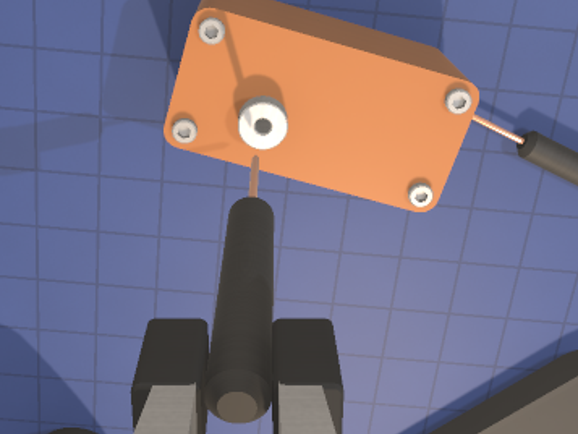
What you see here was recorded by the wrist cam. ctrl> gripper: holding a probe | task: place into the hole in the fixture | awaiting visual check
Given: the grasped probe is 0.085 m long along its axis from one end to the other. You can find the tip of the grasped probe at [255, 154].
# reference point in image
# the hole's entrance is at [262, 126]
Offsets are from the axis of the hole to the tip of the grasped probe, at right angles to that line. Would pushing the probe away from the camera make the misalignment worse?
Yes
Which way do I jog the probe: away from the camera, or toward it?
toward
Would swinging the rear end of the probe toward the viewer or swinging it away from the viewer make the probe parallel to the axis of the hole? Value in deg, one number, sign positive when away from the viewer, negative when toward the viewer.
-1
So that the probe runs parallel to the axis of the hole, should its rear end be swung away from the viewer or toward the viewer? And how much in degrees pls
1° toward
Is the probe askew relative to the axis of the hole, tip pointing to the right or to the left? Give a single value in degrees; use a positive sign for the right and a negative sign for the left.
1
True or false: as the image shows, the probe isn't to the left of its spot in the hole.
False
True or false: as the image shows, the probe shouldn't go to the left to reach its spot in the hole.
True
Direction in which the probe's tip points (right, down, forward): [0.03, -0.35, 0.94]
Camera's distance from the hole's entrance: 17.7 cm
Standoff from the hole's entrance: 5.0 mm
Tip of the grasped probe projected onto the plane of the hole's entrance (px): [256, 147]
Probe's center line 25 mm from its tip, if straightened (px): [254, 198]
